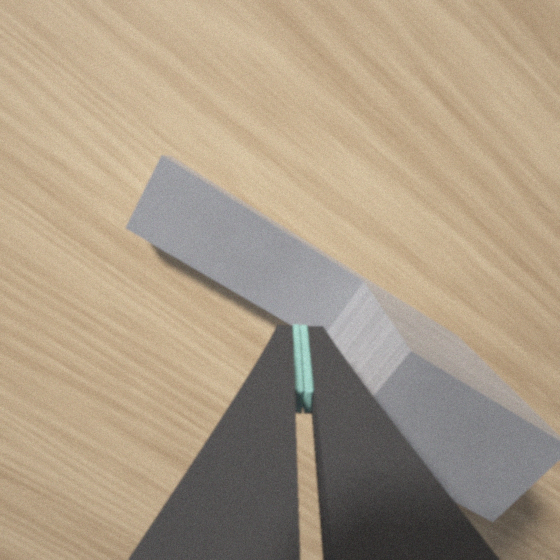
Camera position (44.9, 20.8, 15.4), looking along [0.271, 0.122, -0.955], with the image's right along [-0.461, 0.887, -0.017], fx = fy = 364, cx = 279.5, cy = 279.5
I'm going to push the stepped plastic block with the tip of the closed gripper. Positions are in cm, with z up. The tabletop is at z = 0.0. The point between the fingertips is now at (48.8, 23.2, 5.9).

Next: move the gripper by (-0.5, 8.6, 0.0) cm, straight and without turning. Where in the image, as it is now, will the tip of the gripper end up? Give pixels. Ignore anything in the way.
(551, 439)

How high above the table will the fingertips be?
5.9 cm

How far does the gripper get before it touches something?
About 1.3 cm
